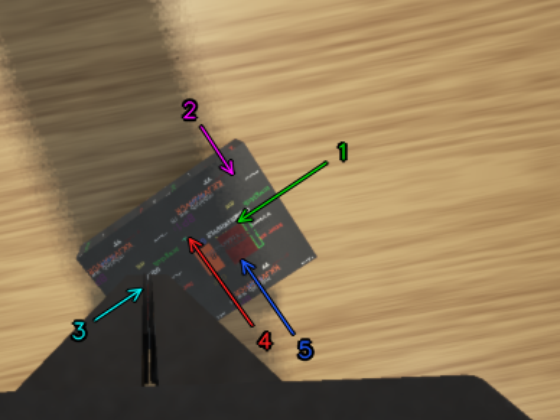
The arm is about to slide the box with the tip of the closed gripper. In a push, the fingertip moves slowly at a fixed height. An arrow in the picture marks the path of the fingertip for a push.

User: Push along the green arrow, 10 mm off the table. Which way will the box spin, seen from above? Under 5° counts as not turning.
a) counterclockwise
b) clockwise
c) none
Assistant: c
